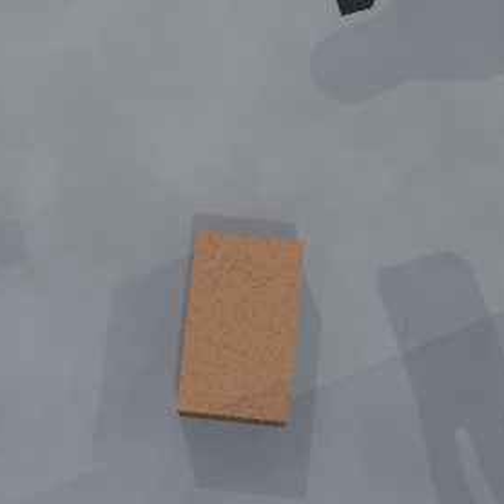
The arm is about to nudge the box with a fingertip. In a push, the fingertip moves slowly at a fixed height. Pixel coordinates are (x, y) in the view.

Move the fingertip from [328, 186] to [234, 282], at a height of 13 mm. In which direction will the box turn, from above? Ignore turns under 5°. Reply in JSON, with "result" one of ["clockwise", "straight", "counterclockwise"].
{"result": "counterclockwise"}
